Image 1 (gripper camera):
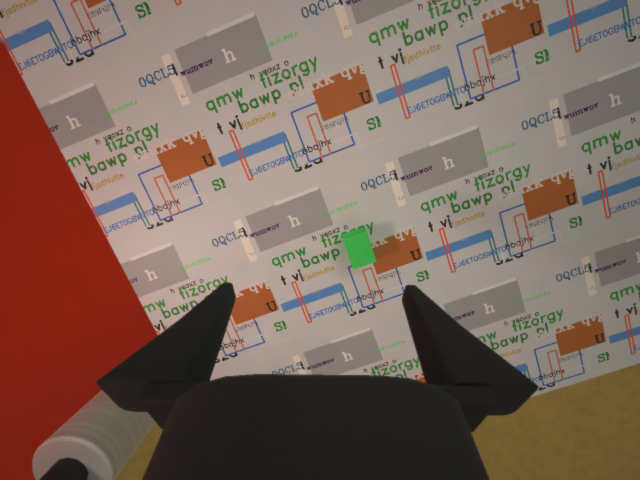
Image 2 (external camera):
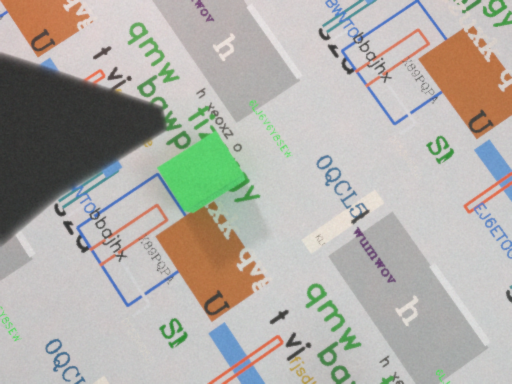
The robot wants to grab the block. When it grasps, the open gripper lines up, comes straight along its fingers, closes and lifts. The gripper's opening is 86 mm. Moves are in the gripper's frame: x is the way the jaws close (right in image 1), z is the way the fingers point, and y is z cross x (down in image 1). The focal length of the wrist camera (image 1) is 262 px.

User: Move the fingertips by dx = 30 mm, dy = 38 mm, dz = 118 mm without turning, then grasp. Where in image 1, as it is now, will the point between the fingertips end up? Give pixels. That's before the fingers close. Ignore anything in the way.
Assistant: (351, 229)

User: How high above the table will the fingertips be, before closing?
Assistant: 14 mm

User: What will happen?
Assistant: It's held firmly, and lifts cleanly.

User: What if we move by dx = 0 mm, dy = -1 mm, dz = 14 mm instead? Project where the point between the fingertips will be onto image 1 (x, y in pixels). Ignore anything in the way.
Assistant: (319, 272)

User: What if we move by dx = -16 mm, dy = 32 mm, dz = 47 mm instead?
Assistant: (296, 274)

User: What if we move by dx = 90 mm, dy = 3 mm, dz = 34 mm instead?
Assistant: (464, 256)

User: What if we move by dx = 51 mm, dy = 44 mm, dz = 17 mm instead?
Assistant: (395, 320)
